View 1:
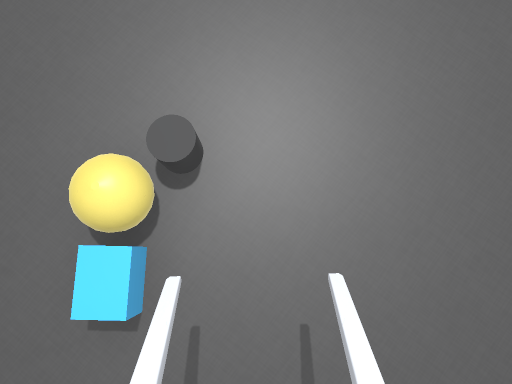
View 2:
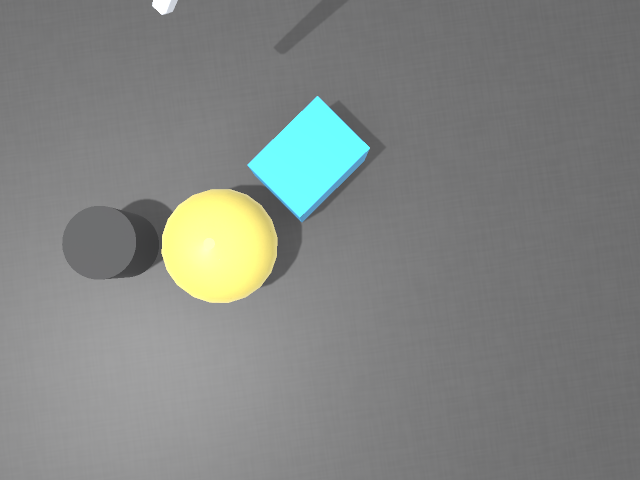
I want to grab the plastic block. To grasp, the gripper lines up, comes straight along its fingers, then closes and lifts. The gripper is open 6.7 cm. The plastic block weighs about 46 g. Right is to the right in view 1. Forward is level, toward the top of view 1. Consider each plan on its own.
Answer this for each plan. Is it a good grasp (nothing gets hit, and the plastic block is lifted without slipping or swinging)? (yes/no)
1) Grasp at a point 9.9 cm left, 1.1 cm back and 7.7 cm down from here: yes
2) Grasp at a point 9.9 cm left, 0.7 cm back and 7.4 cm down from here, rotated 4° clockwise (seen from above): yes
